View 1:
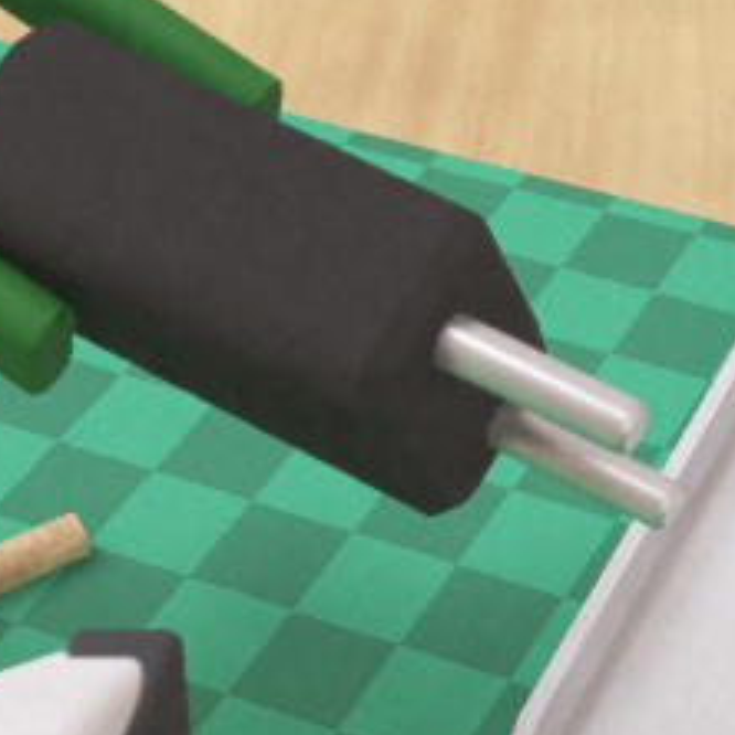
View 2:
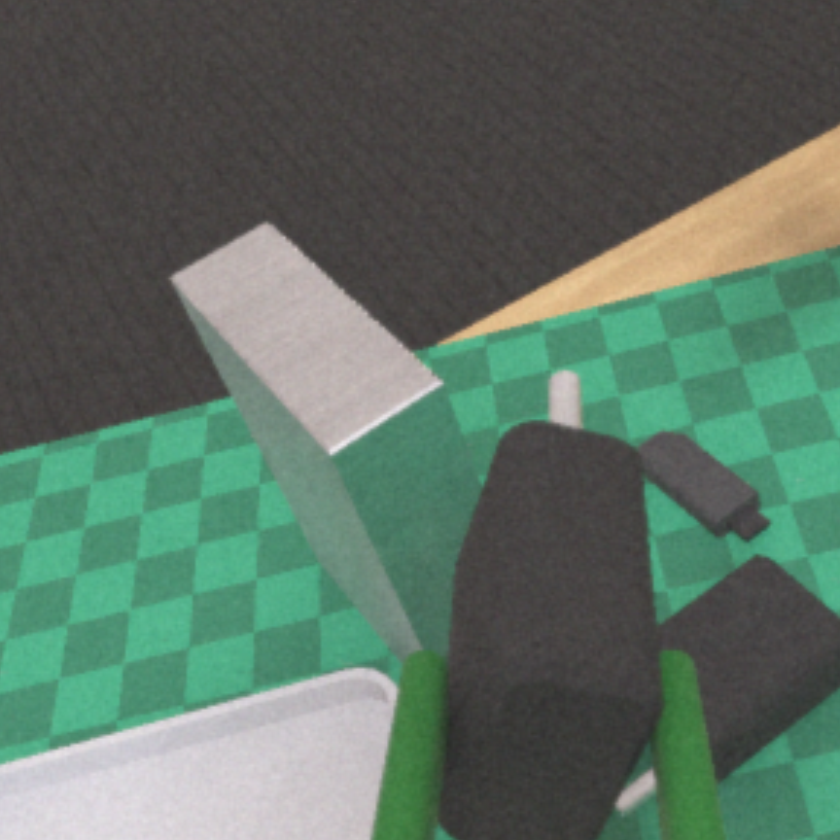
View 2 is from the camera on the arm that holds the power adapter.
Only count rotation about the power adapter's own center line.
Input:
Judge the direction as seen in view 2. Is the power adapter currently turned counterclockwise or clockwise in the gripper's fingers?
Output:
clockwise
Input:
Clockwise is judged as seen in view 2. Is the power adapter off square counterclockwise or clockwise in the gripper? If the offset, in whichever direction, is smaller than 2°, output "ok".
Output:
clockwise
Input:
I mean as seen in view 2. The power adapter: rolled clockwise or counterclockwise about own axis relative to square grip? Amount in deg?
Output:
17° clockwise
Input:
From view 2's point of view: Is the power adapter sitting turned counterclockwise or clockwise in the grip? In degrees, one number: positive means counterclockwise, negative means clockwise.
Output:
-17
